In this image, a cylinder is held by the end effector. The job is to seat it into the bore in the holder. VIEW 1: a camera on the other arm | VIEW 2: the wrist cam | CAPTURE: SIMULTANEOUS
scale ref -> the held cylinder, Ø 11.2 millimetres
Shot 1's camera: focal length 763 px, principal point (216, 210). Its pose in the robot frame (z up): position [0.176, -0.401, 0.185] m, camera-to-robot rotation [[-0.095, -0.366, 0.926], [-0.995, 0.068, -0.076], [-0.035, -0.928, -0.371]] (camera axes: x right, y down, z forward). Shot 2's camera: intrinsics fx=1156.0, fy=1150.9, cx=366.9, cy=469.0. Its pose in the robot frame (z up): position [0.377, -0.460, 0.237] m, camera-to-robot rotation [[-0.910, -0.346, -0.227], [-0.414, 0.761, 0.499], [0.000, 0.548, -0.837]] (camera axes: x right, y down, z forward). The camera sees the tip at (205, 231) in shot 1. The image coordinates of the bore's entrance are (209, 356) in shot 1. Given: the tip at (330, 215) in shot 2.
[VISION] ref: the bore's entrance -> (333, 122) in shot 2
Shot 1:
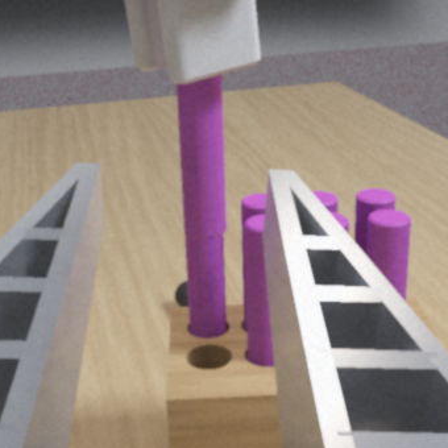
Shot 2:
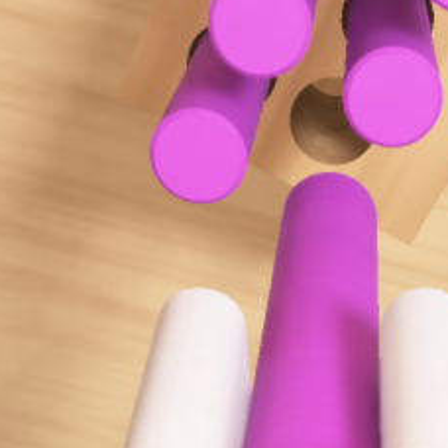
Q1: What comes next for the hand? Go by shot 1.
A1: It's lined up and straight, so guide it straight in.
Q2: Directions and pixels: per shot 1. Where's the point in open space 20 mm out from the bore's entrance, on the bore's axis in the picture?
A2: (206, 294)
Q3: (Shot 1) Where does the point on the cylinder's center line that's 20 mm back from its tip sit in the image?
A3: (202, 159)
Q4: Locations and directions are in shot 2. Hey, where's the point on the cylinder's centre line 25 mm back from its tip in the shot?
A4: (323, 305)
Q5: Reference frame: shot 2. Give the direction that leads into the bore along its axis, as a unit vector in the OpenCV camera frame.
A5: [0.00, -0.55, 0.84]
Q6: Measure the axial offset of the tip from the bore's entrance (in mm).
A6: 39
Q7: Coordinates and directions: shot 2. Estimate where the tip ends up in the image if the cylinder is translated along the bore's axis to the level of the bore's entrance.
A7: (337, 120)
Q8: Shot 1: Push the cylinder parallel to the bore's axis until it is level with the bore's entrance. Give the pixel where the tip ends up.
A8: (210, 357)
